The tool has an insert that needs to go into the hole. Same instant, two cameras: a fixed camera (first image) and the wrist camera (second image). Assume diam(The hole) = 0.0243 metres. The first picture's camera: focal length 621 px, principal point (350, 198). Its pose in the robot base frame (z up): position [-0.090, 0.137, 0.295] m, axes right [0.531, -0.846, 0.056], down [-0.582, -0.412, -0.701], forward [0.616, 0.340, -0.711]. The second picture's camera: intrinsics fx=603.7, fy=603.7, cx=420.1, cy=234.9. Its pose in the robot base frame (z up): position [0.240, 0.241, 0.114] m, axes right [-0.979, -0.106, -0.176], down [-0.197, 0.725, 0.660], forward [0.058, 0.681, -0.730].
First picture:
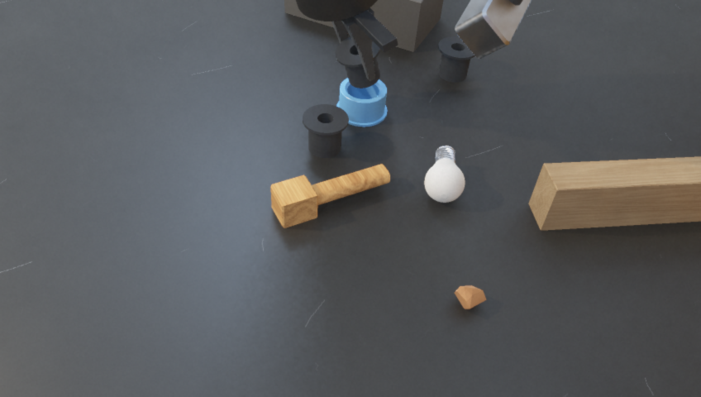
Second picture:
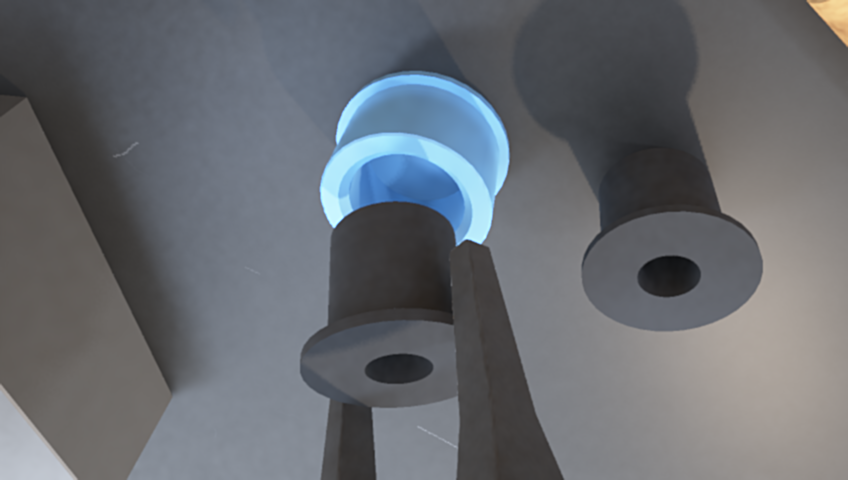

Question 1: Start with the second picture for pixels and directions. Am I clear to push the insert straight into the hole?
No. Tilt the insert's back end 16° left and 7° toward the camera, pivoting on its leading end. Then push it straight in.
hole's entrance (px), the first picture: (363, 88)
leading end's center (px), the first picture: (364, 76)
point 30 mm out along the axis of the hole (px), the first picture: (366, 53)
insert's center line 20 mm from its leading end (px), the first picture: (359, 56)
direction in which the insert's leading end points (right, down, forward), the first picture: [0.21, 0.58, 0.79]
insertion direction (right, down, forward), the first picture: [-0.06, 0.70, 0.71]
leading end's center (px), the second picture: (393, 242)
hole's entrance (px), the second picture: (404, 208)
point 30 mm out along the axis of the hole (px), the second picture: (369, 321)
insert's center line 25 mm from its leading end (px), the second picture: (398, 362)
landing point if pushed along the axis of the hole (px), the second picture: (403, 209)
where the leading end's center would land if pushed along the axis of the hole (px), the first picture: (363, 88)
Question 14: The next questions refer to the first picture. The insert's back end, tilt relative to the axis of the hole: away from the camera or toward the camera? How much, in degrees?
toward, 9°
